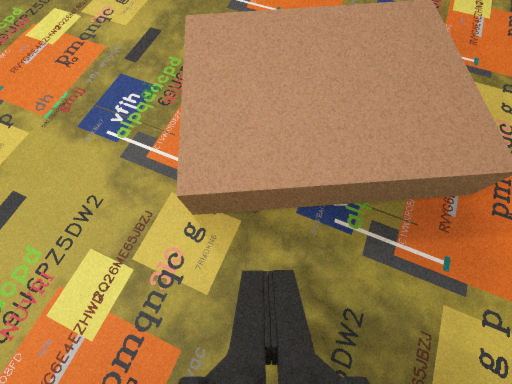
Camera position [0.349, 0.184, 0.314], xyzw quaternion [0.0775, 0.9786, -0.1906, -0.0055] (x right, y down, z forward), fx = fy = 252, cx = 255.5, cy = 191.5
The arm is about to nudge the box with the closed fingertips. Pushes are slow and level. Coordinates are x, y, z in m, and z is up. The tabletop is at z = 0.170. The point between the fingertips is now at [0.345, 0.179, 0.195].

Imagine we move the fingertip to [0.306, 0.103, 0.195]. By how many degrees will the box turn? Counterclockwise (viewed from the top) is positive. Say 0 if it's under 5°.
0

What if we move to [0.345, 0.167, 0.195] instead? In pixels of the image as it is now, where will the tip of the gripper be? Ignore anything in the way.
[263, 251]

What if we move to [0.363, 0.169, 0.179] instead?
[228, 267]

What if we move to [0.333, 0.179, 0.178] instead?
[290, 276]
